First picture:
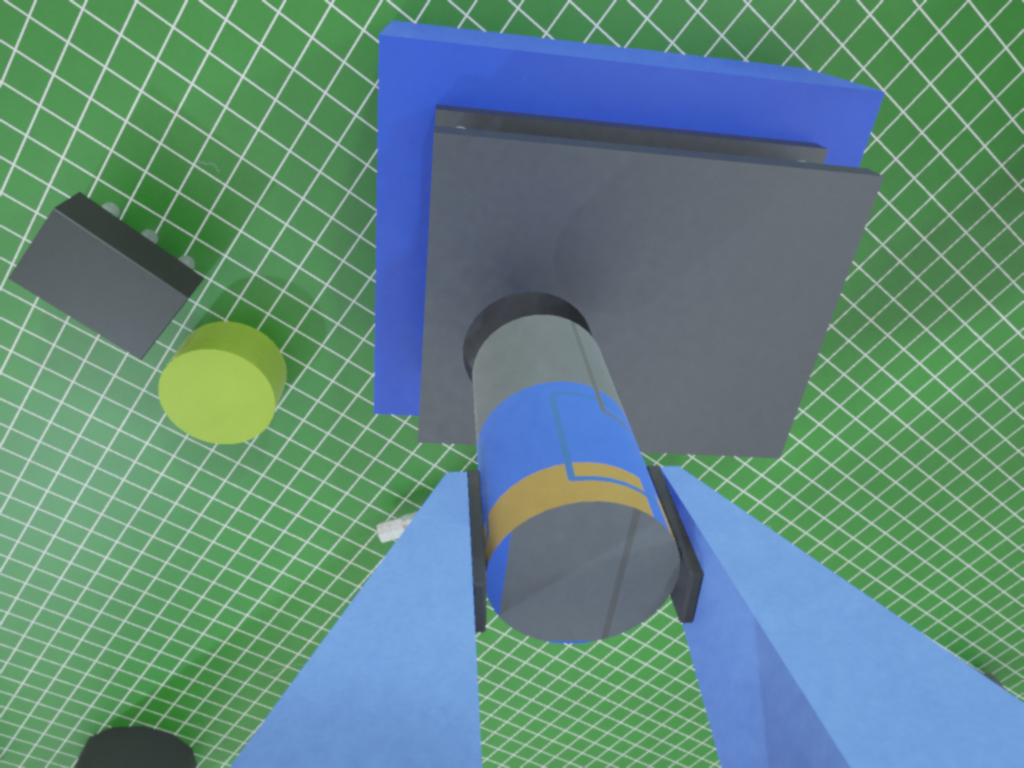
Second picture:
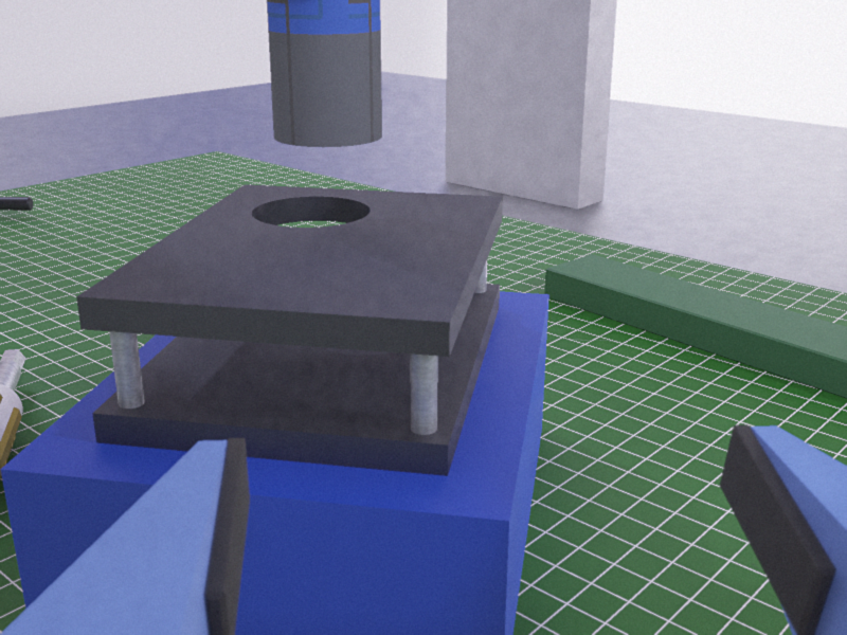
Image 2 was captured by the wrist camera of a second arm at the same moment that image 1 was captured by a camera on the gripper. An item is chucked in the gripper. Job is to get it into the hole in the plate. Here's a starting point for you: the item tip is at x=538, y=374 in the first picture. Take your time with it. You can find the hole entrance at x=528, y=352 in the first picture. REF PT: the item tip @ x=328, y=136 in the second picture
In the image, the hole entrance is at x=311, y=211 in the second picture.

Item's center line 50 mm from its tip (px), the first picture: x=579, y=559
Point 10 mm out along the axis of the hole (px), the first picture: x=533, y=375
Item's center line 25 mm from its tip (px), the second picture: x=324, y=26
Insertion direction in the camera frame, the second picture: [0.00, 0.93, 0.36]
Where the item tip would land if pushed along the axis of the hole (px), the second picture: x=330, y=211
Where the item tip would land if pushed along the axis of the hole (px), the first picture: x=529, y=332
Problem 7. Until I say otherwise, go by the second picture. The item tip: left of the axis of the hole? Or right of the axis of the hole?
Right
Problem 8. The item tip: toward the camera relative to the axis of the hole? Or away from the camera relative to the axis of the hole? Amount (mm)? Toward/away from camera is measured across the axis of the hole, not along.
Toward, 0.9 mm
